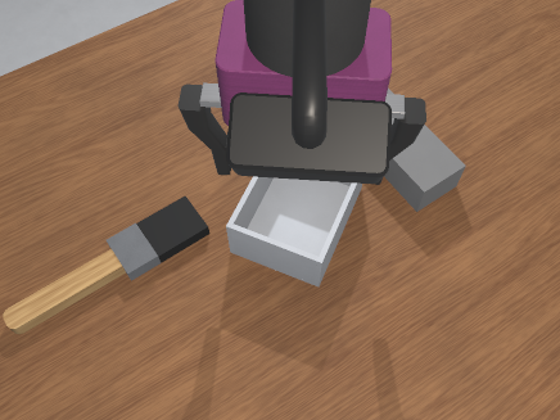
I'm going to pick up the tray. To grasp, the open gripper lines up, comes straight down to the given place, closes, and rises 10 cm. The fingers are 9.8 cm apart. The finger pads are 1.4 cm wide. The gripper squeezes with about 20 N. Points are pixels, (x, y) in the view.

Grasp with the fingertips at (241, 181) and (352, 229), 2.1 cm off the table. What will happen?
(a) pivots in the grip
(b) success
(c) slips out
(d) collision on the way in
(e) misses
b
